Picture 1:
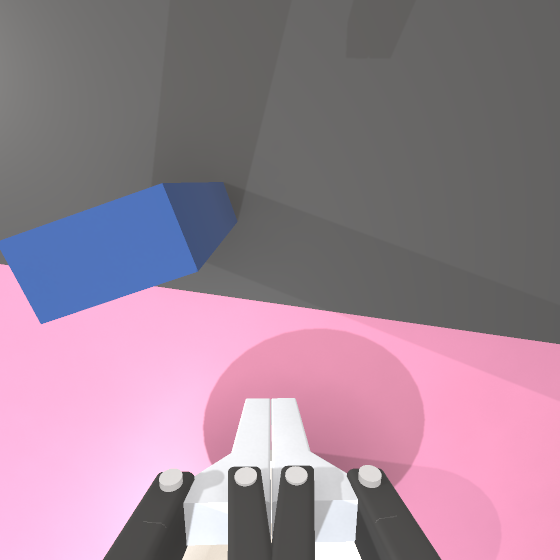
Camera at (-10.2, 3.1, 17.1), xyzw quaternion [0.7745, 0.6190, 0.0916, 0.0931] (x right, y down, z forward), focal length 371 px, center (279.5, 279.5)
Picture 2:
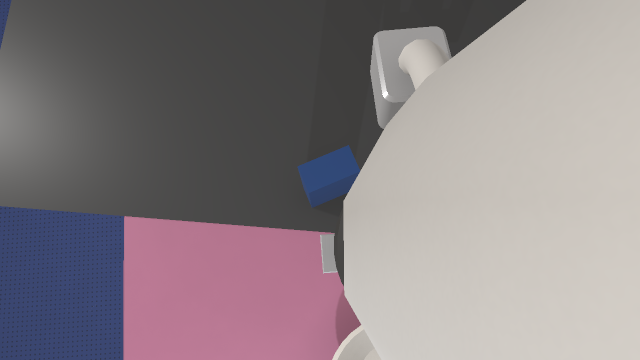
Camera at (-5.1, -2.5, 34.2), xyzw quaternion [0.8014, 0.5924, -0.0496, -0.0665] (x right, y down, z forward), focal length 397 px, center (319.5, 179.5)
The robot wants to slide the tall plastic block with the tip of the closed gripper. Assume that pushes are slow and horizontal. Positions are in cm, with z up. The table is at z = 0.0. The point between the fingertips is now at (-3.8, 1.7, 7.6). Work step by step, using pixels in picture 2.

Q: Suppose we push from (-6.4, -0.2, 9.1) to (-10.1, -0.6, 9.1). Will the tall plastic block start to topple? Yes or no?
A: Center of mass: (327, 181)
Path: (348, 215) to (325, 162)
The push is 9.1 cm up, and the edge of the base is 0.9 cm past the center of mass.
Tipping takes table friction over about 0.1, and most tables have more.
Answer: Yes
